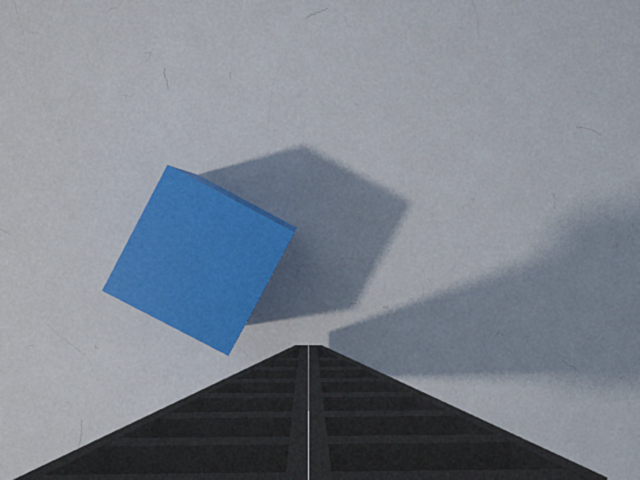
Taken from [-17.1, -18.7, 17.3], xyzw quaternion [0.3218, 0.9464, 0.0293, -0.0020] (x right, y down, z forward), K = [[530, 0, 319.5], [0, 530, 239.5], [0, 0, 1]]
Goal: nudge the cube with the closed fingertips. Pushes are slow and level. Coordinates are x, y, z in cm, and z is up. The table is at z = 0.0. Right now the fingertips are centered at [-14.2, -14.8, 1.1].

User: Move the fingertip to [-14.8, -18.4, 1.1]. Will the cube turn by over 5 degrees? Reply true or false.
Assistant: true
